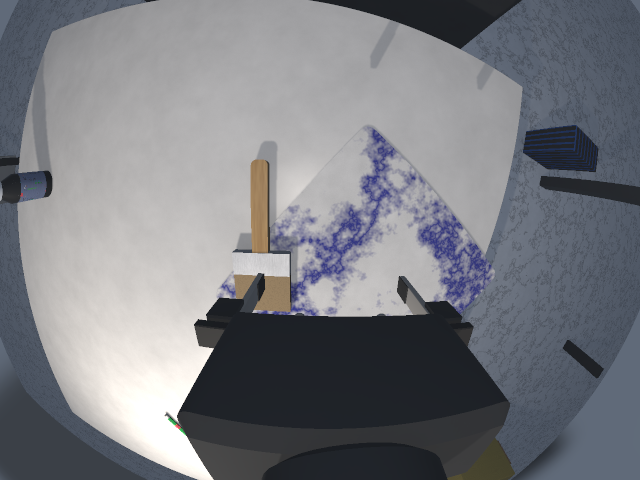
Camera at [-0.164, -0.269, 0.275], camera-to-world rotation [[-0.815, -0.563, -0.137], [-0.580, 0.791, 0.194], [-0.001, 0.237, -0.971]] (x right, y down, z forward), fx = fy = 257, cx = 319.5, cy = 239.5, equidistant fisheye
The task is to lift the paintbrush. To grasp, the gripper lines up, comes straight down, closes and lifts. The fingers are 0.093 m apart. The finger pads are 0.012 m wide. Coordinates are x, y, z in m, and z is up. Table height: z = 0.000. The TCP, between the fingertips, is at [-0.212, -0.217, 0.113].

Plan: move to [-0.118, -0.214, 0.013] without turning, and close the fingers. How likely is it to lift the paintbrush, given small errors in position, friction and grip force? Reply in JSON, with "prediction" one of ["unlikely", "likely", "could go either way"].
{"prediction": "could go either way"}

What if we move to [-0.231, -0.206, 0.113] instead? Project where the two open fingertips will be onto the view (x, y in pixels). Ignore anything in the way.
[279, 307] and [405, 308]

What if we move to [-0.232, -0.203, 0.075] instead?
[285, 289] and [392, 290]
